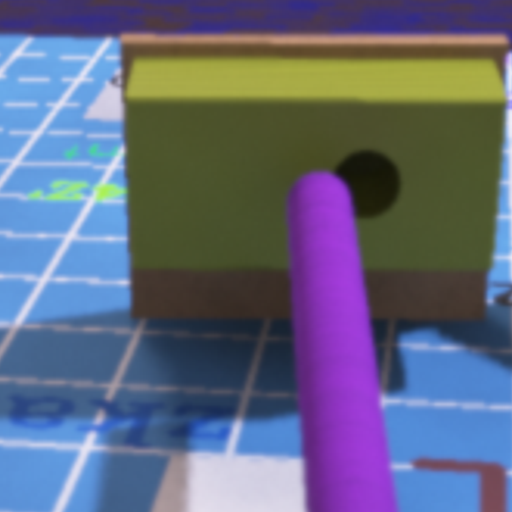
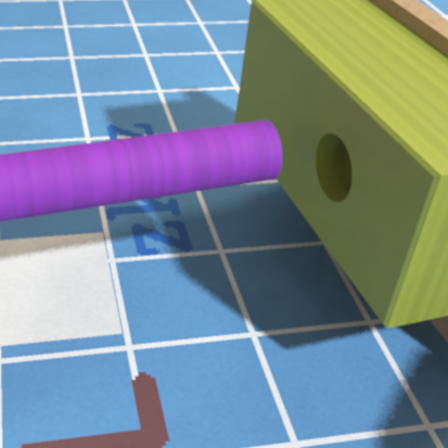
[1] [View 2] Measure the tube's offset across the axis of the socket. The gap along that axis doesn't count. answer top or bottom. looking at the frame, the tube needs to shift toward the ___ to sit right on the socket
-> bottom

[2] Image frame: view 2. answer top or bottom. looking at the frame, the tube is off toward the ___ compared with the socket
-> top

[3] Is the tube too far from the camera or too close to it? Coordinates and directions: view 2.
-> Too far from the camera, by 6.4 mm.

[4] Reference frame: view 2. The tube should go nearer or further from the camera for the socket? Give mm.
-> Nearer, 6.4 mm.

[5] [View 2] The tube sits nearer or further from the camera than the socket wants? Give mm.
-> Further, 6.4 mm.
